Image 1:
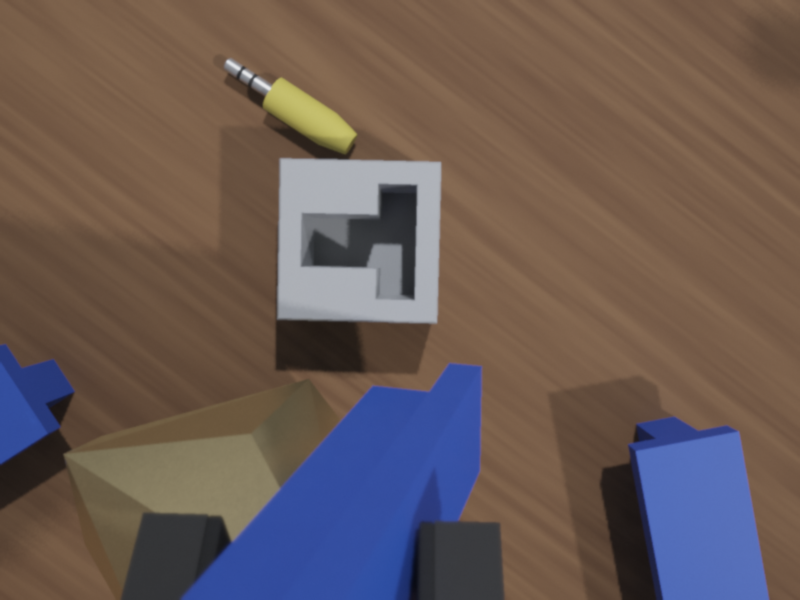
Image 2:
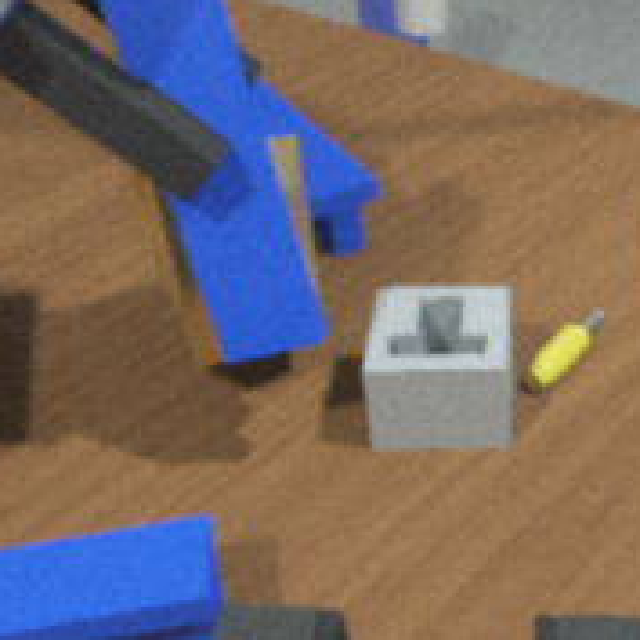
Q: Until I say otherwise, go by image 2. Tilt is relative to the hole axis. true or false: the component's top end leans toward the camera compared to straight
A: false
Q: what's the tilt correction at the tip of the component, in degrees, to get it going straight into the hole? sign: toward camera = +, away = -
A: -18.4°
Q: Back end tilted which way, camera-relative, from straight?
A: Away from the camera.
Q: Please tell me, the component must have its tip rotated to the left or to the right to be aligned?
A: To the left.
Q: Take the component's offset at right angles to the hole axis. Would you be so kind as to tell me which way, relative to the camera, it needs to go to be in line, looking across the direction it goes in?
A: Away from the camera
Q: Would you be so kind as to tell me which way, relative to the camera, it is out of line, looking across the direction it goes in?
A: Toward the camera
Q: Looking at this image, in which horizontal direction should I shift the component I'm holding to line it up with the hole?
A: To the right.
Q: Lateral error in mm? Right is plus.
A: -39 mm
